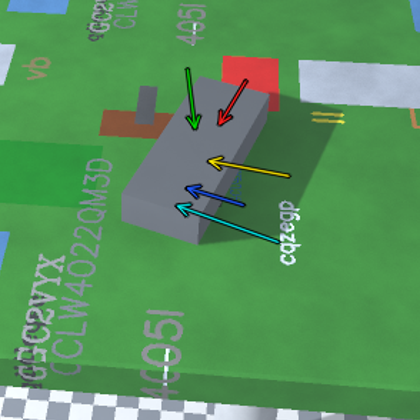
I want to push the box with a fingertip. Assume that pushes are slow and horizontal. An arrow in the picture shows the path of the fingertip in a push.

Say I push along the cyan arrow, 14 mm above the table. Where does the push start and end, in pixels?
From [278, 242] to [177, 206]

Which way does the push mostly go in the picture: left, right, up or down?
left

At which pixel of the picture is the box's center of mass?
[198, 154]

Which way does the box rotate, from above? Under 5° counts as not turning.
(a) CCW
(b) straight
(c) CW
c
